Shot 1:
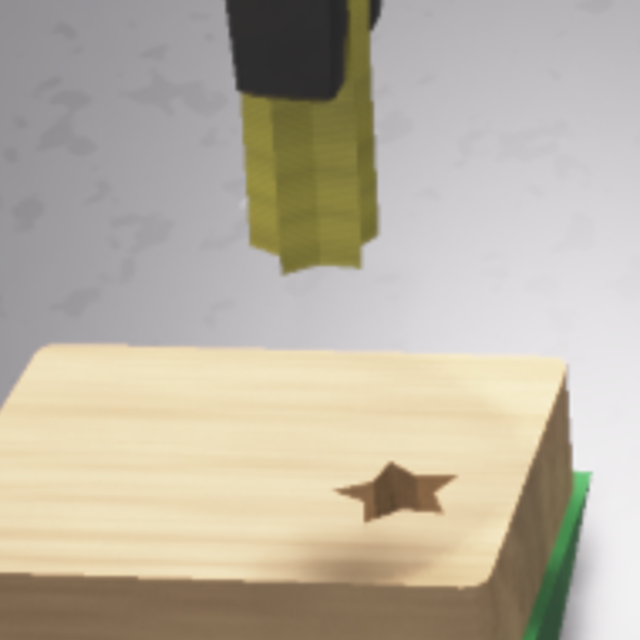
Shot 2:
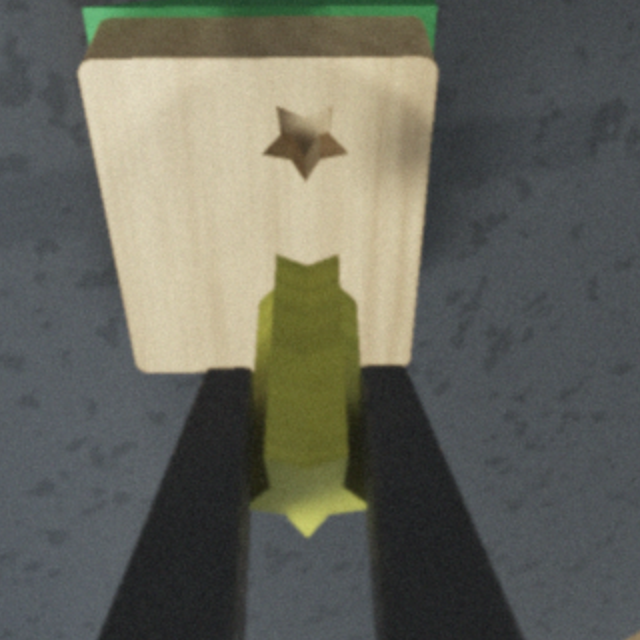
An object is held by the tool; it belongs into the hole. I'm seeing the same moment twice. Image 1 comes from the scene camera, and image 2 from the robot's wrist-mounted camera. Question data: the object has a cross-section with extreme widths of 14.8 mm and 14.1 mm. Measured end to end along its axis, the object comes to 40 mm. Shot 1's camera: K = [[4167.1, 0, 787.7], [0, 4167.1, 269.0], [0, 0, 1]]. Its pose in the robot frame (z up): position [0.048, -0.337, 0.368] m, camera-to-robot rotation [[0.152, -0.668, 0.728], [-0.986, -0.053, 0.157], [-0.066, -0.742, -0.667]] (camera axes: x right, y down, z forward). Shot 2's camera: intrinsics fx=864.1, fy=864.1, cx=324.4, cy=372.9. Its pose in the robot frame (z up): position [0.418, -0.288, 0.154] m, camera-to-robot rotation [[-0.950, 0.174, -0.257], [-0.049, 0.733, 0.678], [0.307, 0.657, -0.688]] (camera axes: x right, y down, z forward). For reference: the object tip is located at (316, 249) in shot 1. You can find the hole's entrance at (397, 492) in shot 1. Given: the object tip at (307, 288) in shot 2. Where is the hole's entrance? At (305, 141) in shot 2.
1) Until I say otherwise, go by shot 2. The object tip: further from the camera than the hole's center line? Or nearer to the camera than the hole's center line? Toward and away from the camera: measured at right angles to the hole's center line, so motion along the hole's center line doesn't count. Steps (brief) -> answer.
Shot 2: tip at (307, 288), hole at (305, 141)
Shot 1: tip at (316, 249), hole at (397, 492)
Let g be the gap along the axis, d the offset away from shot 2's camera, and s the offset to the right in shot 2
s ≈ 0.0 mm
In shot 2 it looks 21.1 mm out along the axis: 0.48 g + 0.88 d = 21.1
In shot 1 it looks 28.3 mm out along the axis: 0.88 g + 0.11 d - 0.46 s = 28.3
Solving: g = 31.3 mm, d = 6.9 mm
Answer: further
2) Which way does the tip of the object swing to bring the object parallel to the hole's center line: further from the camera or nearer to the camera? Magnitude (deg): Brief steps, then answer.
If it were straight, the object would be seen about 38° from end-on
It's seen about 36° from end-on
Its rear end leans 38 - 36 = 2° nearer to the camera, so its tip points further from the camera
Answer: 2° nearer
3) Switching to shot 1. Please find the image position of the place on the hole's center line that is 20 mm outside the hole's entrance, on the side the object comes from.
(384, 339)
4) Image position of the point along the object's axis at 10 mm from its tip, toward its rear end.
(312, 169)
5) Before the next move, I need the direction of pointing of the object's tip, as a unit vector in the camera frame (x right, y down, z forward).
[0.00, 0.91, 0.42]
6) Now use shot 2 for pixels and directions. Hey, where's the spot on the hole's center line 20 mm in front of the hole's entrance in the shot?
(306, 206)
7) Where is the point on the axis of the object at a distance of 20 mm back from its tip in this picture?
(307, 379)
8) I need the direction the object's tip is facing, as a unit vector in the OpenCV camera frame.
[-0.01, -0.67, 0.74]
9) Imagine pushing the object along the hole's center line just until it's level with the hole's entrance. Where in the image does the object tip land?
(305, 177)
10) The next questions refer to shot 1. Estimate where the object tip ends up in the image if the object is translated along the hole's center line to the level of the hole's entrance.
(338, 490)
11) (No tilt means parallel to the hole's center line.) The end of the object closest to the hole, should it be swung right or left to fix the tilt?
It should be swung right.
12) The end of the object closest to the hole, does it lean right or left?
It leans left.
